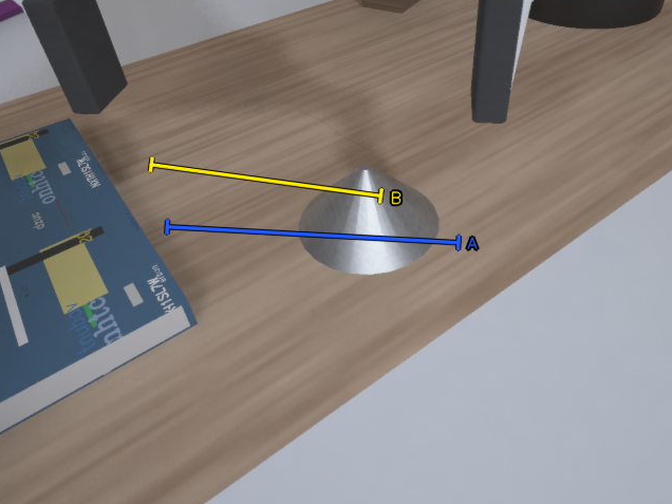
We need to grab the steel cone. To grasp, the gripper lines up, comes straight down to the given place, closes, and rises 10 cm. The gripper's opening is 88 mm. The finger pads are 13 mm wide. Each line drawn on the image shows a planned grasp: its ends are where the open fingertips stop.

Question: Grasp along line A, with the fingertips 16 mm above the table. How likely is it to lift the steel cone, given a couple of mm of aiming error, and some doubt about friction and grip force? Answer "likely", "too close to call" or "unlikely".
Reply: unlikely
